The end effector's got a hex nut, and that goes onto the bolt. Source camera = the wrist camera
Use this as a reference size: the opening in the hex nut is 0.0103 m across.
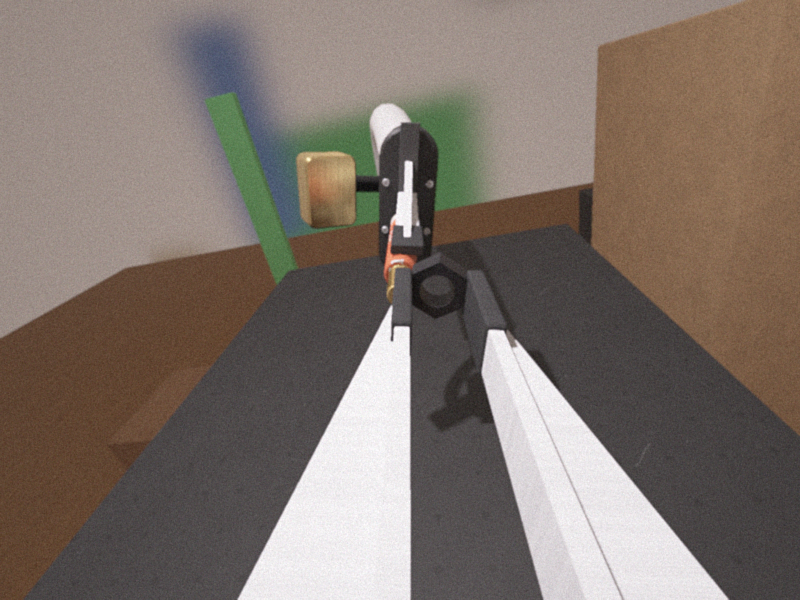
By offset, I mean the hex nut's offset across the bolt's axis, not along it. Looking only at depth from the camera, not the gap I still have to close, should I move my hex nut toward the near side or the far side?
Toward the far side.

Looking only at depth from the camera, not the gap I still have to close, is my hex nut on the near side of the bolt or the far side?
It's on the near side.

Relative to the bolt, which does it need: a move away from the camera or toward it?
away

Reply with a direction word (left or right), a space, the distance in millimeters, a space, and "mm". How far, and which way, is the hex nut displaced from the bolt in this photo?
right 13 mm

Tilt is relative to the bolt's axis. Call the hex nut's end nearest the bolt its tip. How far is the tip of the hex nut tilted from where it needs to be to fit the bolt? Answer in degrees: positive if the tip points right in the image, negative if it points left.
+6°

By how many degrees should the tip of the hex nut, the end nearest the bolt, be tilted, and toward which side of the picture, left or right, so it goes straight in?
6° to the left
